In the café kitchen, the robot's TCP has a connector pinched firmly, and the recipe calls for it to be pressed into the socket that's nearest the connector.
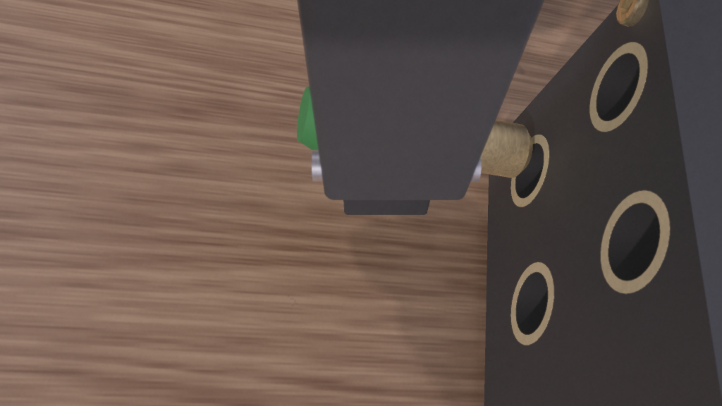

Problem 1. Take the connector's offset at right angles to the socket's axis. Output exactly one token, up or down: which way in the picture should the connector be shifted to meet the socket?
down
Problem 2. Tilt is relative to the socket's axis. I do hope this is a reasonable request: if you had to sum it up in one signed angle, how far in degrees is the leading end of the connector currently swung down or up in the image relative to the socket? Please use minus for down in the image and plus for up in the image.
+5°
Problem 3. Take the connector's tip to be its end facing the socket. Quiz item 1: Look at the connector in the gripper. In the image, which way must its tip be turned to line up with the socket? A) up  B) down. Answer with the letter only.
B
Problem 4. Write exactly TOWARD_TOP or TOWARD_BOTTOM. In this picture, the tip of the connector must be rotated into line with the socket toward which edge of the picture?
TOWARD_BOTTOM
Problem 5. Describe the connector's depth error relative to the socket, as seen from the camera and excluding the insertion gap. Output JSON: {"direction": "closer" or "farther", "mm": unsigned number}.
{"direction": "farther", "mm": 3}
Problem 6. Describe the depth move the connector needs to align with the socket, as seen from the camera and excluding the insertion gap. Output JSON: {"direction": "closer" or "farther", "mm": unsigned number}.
{"direction": "closer", "mm": 3}
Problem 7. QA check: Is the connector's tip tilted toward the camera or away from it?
The tip is tilted 4° away from the camera.
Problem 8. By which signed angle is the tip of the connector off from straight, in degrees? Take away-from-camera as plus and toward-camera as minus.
+4°
